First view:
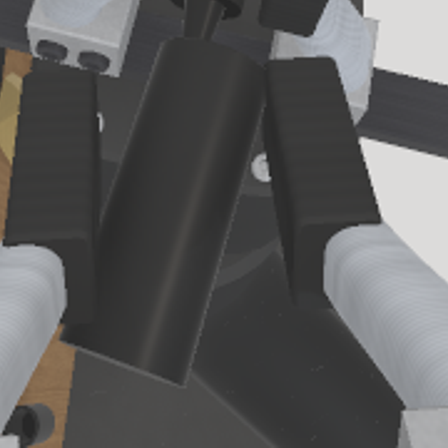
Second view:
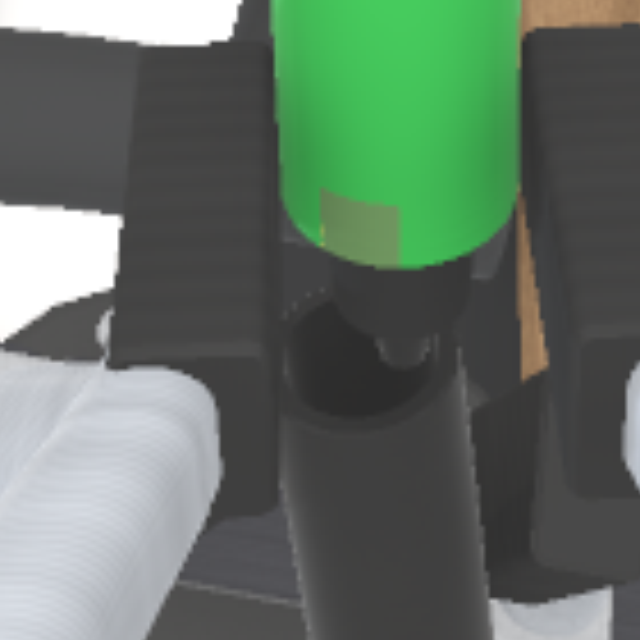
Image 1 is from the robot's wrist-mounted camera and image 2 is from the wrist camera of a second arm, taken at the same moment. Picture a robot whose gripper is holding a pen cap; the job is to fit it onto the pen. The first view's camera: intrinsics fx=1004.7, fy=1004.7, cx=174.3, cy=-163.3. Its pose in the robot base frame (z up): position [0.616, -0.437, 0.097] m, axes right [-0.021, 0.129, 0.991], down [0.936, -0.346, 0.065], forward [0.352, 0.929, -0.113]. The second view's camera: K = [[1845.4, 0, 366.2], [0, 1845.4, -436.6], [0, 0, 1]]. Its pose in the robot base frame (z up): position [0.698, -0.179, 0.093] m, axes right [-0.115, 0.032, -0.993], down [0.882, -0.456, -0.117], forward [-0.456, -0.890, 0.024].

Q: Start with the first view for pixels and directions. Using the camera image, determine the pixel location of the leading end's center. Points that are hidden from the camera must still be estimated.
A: [216, 61]
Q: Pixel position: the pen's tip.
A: [194, 48]
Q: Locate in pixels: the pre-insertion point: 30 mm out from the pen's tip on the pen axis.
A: [136, 294]
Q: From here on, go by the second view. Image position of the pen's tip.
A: [403, 351]
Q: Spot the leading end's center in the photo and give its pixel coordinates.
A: [360, 352]
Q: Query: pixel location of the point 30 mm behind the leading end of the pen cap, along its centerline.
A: [400, 626]
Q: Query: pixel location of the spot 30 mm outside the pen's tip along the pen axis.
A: [409, 635]
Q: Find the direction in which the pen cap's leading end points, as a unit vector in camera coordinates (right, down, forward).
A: [-0.11, -0.91, -0.40]
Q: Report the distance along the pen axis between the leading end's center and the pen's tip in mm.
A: 1.5 mm
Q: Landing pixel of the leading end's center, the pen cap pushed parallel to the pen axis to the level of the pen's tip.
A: [360, 337]
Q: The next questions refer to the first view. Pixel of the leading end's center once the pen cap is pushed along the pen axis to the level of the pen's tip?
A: [218, 50]
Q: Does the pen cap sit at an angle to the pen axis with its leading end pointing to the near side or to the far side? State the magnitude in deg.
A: Far side, 1 degree
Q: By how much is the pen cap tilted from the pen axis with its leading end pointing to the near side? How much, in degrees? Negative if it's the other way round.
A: -1
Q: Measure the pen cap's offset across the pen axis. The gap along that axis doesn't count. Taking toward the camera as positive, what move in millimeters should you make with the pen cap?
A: -1.5 mm
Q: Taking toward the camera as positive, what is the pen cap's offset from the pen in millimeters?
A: 1.5 mm
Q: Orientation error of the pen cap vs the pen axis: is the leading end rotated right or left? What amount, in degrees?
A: Right, 5 degrees
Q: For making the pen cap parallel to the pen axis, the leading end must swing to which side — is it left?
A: Yes
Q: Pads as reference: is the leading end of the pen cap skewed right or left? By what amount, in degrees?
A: Right, 21 degrees
